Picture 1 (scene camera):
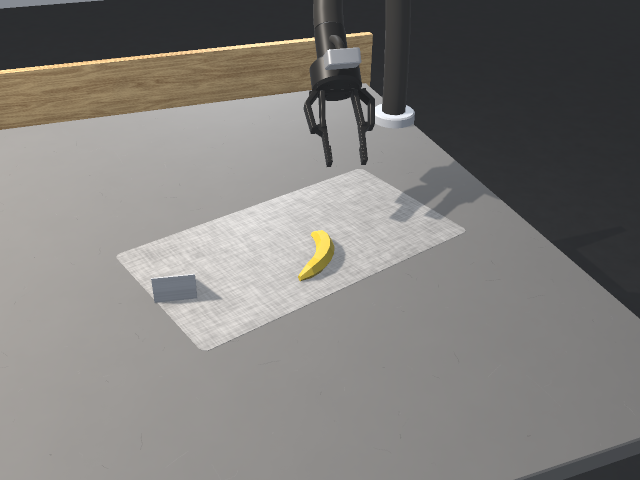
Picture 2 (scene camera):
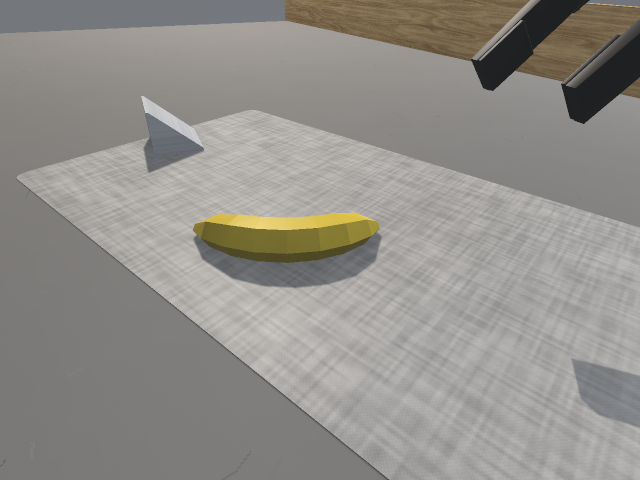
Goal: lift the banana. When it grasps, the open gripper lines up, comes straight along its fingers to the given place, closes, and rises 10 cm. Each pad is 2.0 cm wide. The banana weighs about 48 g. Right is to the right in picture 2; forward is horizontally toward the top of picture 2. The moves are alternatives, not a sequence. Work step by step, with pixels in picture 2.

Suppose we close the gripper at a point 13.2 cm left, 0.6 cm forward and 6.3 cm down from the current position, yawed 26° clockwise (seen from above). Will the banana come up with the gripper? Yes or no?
Open fingertips: [240, 217] and [259, 177]
Their height above the table: 4.5 cm
Way in: clear.
Between the pads: nothing. They close 1.7 cm to the side of it.
Answer: No

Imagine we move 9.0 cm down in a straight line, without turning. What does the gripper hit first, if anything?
Path of the gripper's tip: [522, 88] to [475, 245]
Height above the table: 10.8 cm to 1.7 cm
Nothing is in the way.
Answer: Nothing

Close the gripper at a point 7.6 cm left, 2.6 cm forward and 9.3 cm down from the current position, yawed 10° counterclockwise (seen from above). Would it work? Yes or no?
Open fingertips: [325, 208] and [368, 242]
Their height above the table: 1.5 cm
Way in: clear.
The fingers overlap it by 1.3 cm from their tips.
Width at the pads: 2.2 cm
Once gripped, the pads press on it about 10° from head-on.
Weight: about 48 g
Center of mass: [287, 235]
The pads can hold that.
Answer: Yes

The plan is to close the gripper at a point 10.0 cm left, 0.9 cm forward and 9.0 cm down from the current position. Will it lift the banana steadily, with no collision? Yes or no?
Open fingertips: [294, 214] and [322, 255]
Their height above the table: 1.8 cm
Way in: clear.
The fingers overlap it by 2.1 cm from their tips.
Width at the pads: 2.7 cm
Once gripped, the pads press on it head-on.
Weight: about 48 g
Center of mass: [287, 235]
The pads can hold that.
Answer: Yes

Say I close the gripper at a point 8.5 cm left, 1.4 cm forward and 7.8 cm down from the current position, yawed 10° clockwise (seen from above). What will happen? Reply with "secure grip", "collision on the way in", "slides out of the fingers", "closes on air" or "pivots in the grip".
Open fingertips: [325, 194] and [342, 234]
Their height above the table: 3.0 cm
Way in: clear.
The fingers overlap it by 0.2 cm from their tips.
They meet a corner or a slope.
That's too steep for friction to hold.
Answer: slides out of the fingers

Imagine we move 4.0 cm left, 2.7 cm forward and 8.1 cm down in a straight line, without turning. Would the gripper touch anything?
Path of the gripper's tip: [522, 88] to [403, 208]
Height above the table: 10.8 cm to 2.7 cm
Nothing is in the way.
Answer: No
